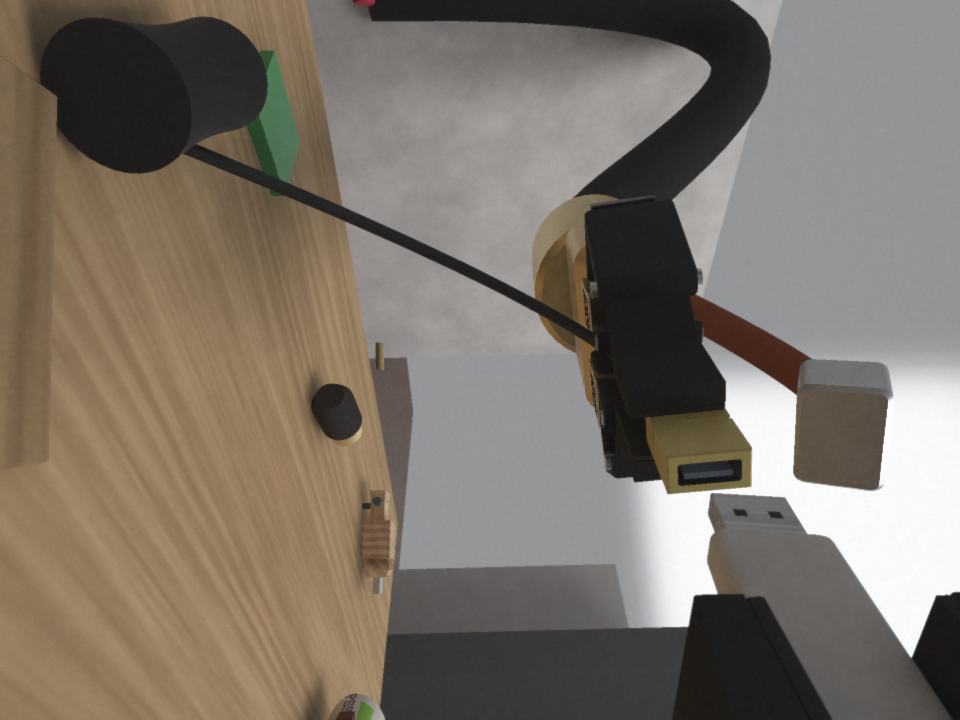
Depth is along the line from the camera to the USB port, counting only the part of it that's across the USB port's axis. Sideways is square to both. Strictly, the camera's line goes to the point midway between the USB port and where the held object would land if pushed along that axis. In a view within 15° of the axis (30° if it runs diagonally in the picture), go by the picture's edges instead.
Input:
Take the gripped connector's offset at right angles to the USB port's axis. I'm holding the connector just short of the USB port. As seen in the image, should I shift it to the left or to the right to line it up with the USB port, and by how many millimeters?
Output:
To the left, 2.8 mm

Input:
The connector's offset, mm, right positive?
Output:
2.8 mm

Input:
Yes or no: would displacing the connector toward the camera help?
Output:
No

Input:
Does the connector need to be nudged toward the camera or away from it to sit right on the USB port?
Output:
Away from it

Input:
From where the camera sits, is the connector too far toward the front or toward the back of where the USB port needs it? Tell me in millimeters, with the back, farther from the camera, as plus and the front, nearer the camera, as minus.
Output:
-6.5 mm

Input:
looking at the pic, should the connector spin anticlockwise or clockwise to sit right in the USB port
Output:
anticlockwise

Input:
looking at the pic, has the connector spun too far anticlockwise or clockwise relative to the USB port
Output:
clockwise

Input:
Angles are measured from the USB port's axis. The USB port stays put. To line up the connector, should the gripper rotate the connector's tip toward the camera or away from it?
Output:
Rotate the tip 4° toward the camera.

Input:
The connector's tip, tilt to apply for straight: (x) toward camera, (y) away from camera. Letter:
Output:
x

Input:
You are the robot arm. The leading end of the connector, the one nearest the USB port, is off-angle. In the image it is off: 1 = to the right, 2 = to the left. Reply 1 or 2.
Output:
1
